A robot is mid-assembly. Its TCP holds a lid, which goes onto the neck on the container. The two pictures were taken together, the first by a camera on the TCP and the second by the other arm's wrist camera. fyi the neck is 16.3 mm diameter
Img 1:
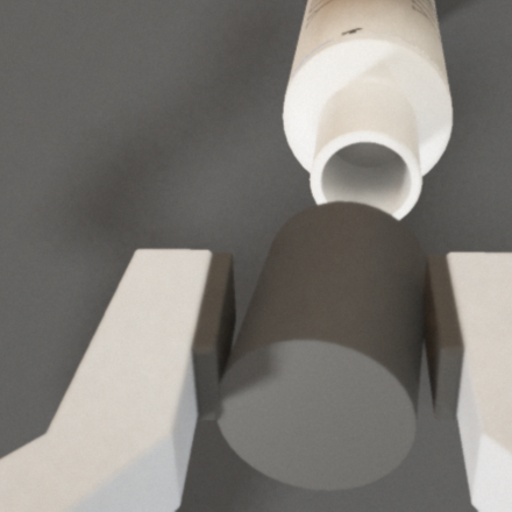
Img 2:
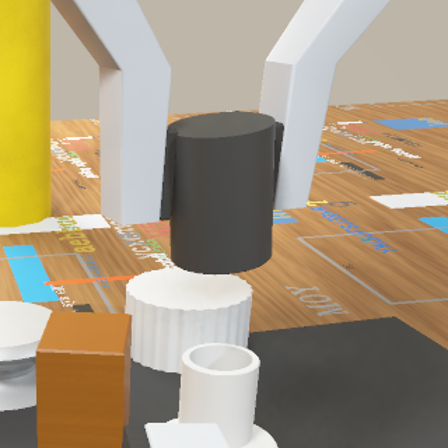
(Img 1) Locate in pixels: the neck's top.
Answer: x=366, y=182

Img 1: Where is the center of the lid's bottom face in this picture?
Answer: x=348, y=269

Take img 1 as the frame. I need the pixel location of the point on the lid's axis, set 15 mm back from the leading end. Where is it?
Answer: x=331, y=346

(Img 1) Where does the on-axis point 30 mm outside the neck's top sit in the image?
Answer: x=362, y=306

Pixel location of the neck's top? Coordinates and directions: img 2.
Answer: x=220, y=357

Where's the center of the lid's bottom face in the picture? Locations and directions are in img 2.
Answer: x=220, y=256

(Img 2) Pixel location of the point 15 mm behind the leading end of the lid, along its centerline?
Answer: x=220, y=183

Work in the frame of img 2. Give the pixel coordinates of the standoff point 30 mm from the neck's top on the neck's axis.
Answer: x=231, y=220

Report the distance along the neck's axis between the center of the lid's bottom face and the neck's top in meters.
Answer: 0.023 m

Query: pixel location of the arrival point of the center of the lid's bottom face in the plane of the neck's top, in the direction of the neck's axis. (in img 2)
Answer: x=213, y=359

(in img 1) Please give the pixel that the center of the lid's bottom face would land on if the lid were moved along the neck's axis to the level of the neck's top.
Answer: x=353, y=181

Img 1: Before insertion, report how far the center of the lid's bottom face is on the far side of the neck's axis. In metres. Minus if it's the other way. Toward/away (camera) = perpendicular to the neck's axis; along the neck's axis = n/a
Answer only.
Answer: 0.000

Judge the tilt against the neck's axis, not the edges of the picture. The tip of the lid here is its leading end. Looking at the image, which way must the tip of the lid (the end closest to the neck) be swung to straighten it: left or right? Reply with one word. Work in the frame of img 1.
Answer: left

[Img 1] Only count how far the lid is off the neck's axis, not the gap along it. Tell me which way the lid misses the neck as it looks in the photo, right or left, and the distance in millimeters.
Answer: Left, 2 millimeters

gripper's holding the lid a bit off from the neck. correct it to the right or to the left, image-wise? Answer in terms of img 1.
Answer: to the right

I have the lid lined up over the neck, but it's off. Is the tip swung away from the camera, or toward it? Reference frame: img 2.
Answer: Away from the camera.

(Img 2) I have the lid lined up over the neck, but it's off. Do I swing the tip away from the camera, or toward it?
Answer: Toward the camera.
